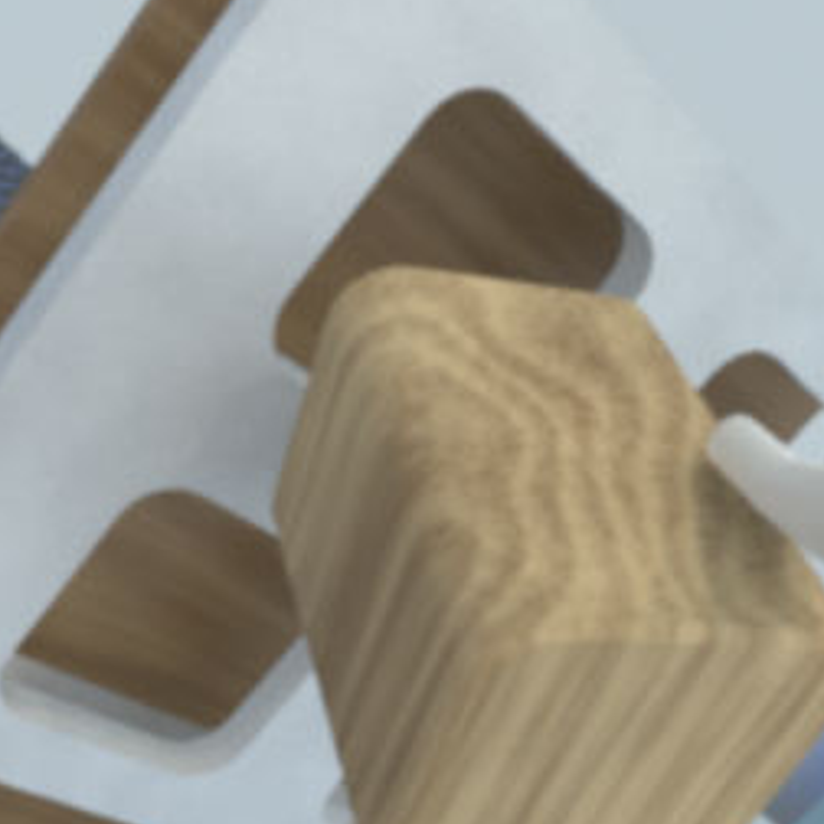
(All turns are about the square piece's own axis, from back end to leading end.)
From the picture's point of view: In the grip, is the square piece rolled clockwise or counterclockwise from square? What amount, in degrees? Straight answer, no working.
28 deg counterclockwise

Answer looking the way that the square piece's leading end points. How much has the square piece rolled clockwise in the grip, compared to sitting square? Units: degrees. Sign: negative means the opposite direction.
-28

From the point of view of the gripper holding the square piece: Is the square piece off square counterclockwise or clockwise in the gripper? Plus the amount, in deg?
28 deg counterclockwise

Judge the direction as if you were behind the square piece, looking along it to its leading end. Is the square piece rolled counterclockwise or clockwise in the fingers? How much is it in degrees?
28 deg counterclockwise
